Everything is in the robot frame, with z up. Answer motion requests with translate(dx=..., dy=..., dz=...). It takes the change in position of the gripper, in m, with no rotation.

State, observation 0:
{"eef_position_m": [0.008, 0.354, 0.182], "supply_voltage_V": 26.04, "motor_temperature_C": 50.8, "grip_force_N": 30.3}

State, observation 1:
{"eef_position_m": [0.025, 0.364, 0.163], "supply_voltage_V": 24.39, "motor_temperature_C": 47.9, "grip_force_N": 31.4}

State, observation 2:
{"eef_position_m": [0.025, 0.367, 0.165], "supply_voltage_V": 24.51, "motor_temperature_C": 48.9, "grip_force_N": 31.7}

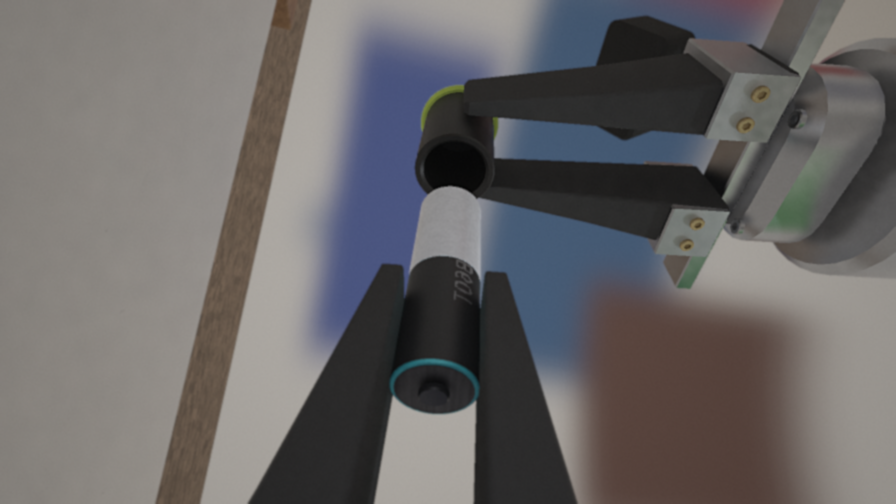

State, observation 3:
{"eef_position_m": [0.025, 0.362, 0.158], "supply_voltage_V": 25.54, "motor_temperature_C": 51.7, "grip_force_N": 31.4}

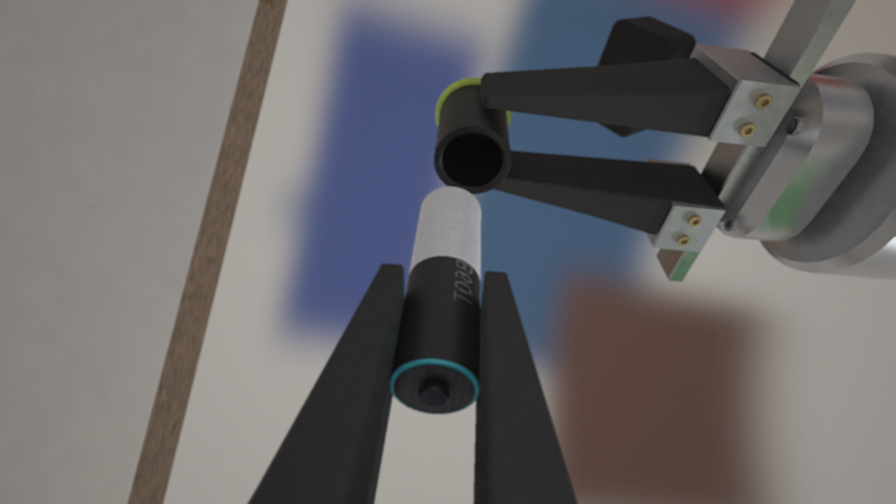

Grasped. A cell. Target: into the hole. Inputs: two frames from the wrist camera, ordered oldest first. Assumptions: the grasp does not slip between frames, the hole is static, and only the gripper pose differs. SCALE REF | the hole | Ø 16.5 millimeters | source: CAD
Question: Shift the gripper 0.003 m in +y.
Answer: translate(dx=0.000, dy=0.003, dz=0.000)
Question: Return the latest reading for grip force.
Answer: 31.4 N
